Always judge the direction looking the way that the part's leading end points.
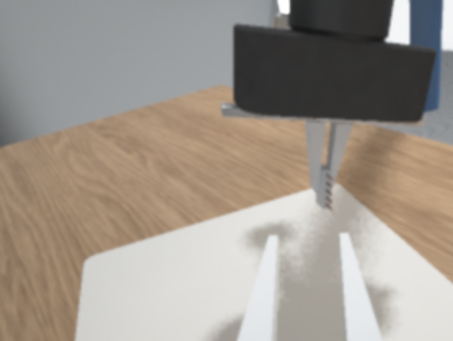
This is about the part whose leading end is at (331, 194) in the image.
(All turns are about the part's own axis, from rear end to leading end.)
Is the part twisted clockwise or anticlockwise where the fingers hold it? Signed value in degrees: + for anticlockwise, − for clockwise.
-4
